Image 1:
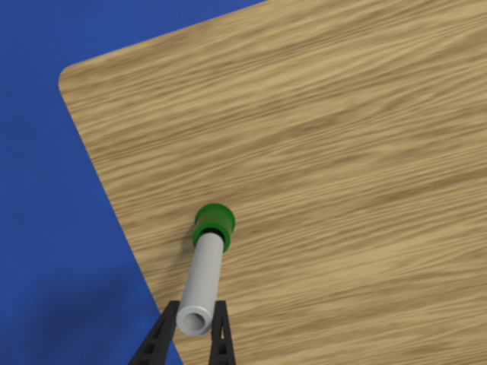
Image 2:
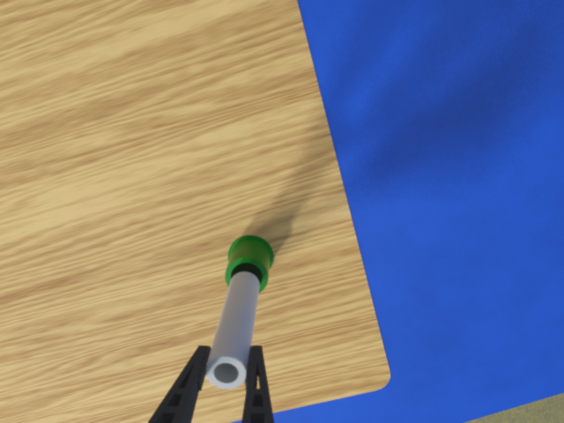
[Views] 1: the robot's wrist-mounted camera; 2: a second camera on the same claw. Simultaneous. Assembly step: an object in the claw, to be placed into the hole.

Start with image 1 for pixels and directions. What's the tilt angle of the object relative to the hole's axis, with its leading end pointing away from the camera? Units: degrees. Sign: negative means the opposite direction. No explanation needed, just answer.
0

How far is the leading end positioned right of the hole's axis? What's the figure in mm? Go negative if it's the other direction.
0.1

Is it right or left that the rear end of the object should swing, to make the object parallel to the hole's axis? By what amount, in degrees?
0 degrees
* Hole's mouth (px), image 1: [211, 240]
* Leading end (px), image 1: [210, 244]
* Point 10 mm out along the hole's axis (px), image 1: [209, 248]
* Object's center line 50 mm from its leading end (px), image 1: [198, 302]
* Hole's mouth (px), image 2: [246, 277]
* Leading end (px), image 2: [244, 284]
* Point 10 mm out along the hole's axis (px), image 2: [244, 286]
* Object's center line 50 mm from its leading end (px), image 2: [230, 351]
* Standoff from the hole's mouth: 6.8 mm
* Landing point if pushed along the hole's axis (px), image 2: [246, 278]
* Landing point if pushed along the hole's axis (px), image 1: [211, 239]
